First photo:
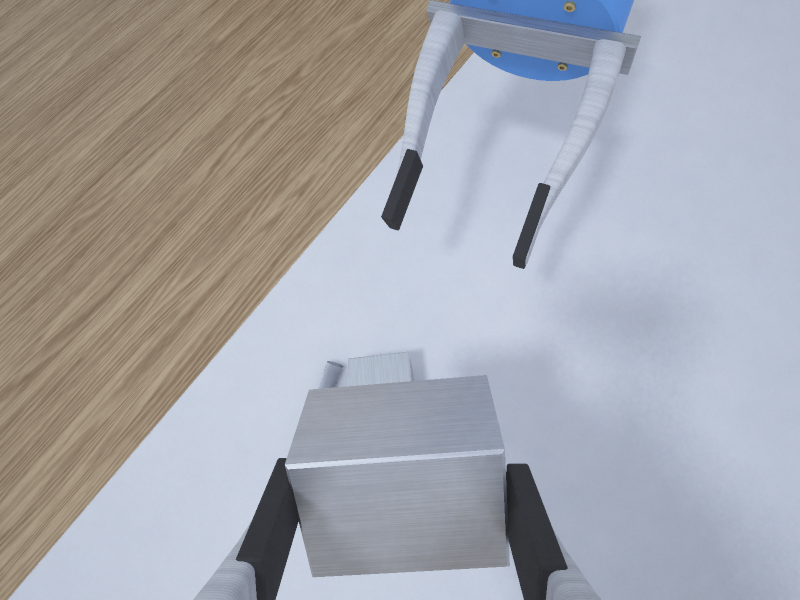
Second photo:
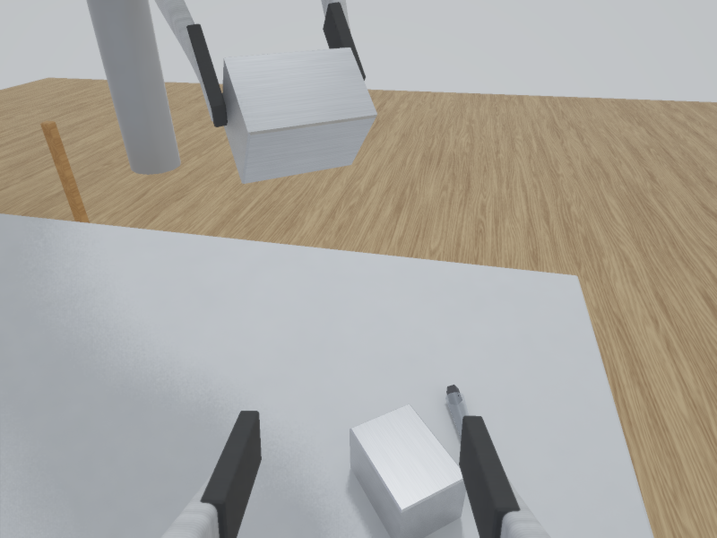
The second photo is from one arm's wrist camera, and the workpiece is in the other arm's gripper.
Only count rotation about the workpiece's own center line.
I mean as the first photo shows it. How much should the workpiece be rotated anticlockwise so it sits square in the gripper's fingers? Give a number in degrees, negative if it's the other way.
-7.0
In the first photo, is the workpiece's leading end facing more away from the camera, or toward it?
Away
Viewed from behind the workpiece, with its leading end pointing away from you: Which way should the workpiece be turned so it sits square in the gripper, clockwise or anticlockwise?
Clockwise
